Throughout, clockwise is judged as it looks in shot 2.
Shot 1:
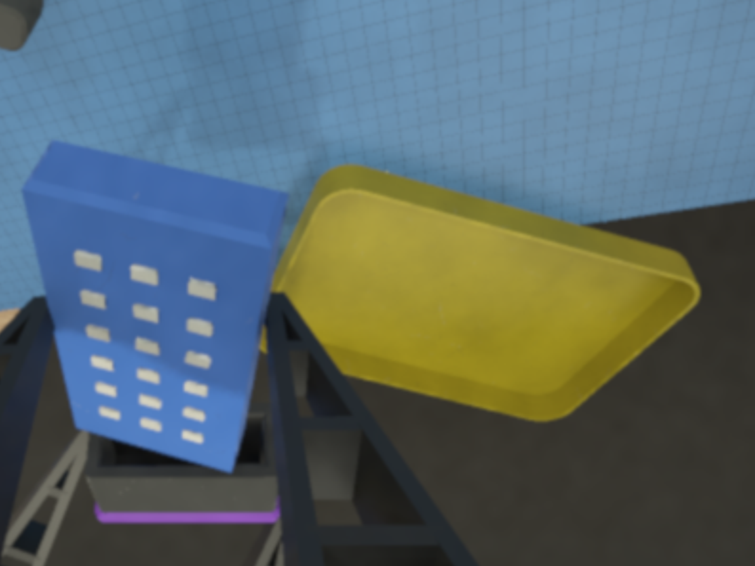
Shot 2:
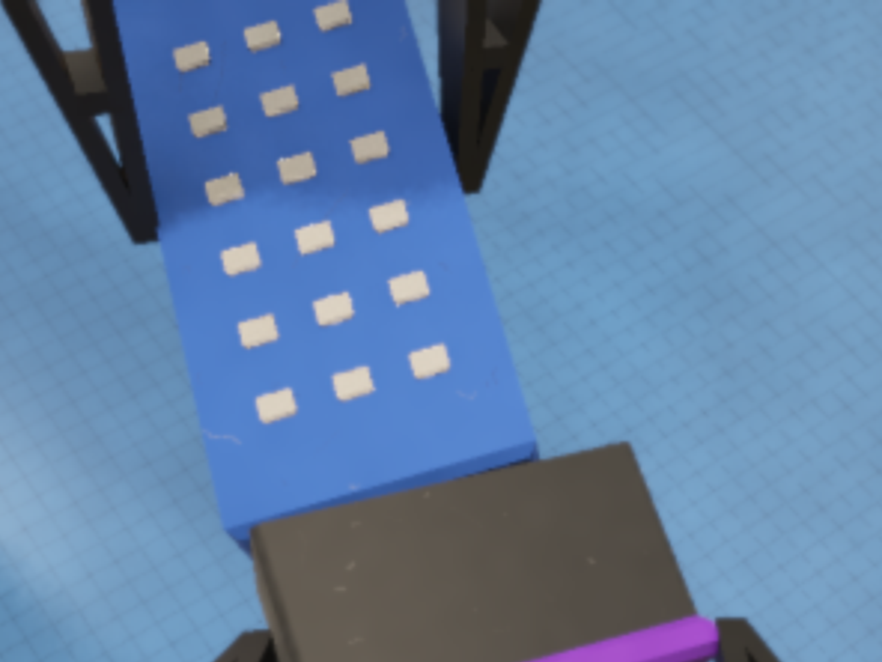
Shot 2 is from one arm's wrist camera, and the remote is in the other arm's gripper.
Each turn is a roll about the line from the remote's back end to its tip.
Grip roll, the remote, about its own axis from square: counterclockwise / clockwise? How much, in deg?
counterclockwise, 15.9 deg
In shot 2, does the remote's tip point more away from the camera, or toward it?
toward
